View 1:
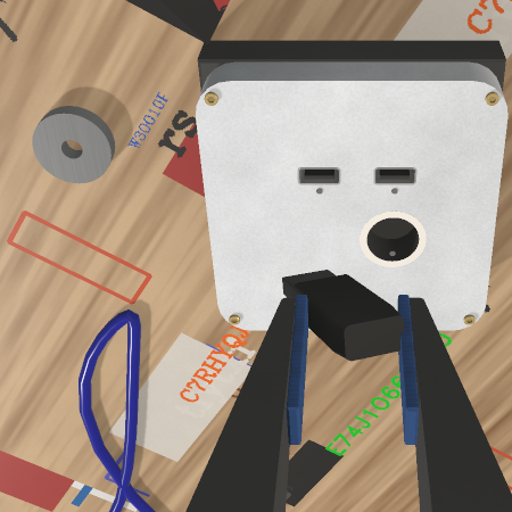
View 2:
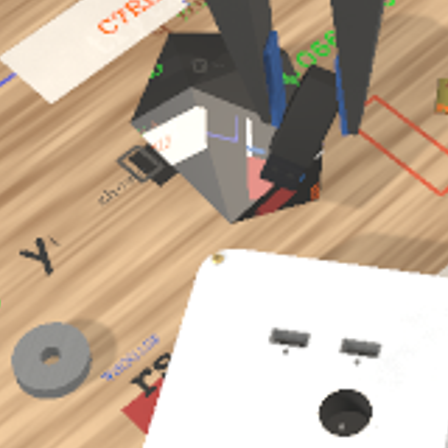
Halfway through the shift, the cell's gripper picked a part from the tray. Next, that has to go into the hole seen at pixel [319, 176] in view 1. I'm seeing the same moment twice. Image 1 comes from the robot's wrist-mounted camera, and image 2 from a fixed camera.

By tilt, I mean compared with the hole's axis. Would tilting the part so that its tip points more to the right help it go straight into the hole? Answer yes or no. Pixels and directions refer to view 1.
yes
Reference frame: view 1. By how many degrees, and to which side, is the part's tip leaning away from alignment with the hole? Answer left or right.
20 degrees, left
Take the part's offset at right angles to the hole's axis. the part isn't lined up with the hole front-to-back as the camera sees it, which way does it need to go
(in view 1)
back, away from the camera
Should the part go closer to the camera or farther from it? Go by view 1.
Farther
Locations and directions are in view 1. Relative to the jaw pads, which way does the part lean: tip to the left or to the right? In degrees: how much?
Left, 22°
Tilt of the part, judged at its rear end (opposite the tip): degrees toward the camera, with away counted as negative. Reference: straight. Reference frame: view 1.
21°
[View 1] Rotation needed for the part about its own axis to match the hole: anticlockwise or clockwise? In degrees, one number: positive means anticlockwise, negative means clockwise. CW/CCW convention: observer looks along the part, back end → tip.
0
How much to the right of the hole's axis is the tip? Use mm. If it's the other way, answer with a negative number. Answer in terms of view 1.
-1.6
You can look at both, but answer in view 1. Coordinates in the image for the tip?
(305, 281)
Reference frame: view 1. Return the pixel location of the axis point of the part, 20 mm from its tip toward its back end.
(334, 305)
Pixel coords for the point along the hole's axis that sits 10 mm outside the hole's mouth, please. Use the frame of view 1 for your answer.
(318, 191)
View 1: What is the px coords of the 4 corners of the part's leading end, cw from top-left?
(281, 277), (328, 269), (329, 286), (283, 294)
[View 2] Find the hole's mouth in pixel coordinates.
(289, 338)
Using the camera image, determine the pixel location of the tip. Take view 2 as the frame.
(277, 181)
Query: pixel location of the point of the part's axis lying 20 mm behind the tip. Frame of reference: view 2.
(300, 134)
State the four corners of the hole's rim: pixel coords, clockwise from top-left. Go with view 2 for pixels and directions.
(273, 329), (309, 334), (306, 347), (269, 342)
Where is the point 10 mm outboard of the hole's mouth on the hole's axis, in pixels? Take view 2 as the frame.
(287, 321)
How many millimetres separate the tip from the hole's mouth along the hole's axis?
72.4 mm
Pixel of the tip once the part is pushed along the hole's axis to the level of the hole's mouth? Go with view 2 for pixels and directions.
(294, 311)
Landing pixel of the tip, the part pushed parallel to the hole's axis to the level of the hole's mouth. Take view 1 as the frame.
(316, 146)
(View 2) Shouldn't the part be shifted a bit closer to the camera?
Yes
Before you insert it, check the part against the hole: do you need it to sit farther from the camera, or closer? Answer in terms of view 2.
Closer
